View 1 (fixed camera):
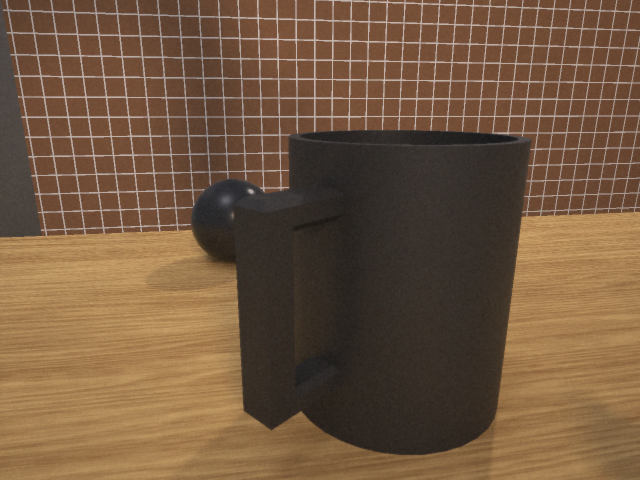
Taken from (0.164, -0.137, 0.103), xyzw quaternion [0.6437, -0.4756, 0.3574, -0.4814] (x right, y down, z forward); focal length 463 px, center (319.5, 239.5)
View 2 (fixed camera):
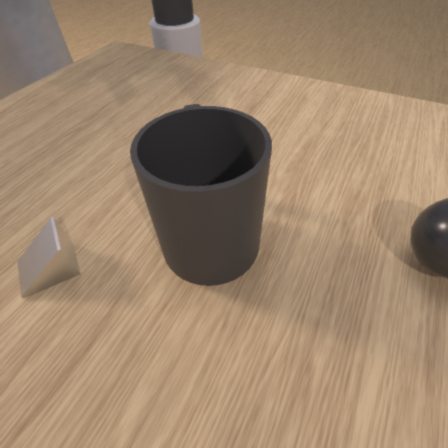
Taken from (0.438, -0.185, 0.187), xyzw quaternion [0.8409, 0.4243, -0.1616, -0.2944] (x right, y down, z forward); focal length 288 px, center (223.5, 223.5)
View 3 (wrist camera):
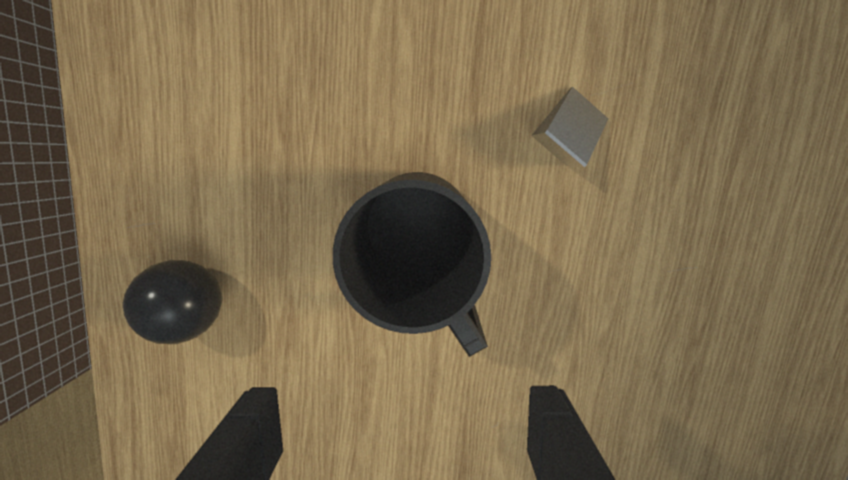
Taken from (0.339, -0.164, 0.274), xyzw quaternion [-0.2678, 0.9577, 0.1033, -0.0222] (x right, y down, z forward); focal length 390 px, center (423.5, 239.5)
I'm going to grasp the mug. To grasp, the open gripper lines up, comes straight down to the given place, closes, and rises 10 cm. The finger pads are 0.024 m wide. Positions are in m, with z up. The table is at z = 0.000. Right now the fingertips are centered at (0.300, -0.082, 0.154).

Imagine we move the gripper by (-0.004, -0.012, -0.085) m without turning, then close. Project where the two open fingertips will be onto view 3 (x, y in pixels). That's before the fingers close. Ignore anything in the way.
(352, 307) and (507, 305)

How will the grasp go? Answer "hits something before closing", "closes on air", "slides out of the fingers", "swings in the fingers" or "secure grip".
secure grip

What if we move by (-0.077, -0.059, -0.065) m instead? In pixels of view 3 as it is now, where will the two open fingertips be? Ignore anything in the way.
(515, 319) and (688, 317)

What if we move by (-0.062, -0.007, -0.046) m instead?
(438, 405) and (619, 404)

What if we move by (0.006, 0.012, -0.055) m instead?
(301, 359) and (477, 358)

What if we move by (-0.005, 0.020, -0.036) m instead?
(299, 405) and (491, 405)

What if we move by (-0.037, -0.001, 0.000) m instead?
(372, 466) and (614, 465)

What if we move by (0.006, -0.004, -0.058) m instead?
(317, 331) and (493, 330)

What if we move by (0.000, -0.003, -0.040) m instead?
(316, 356) and (509, 355)
